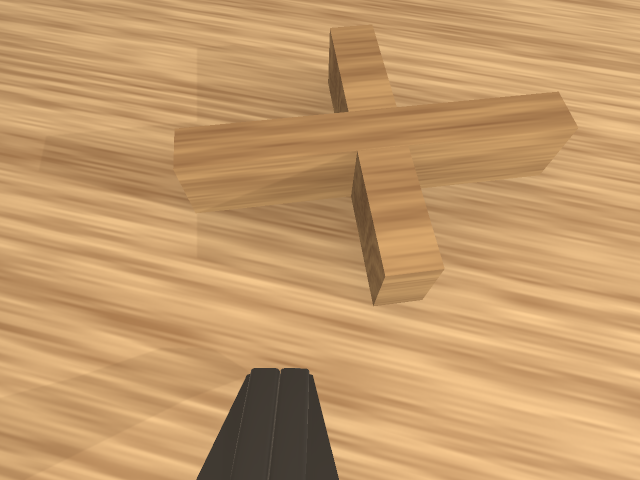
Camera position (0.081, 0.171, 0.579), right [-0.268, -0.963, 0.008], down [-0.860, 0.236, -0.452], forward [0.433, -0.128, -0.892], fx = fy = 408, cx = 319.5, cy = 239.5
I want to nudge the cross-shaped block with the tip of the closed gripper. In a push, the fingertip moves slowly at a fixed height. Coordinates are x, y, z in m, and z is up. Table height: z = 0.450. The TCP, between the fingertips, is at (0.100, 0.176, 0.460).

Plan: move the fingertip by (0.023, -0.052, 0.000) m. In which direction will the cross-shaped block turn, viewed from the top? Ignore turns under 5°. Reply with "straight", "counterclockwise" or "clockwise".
counterclockwise

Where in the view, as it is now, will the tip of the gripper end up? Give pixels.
(424, 257)

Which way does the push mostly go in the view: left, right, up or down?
right

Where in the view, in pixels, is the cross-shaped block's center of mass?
(372, 154)
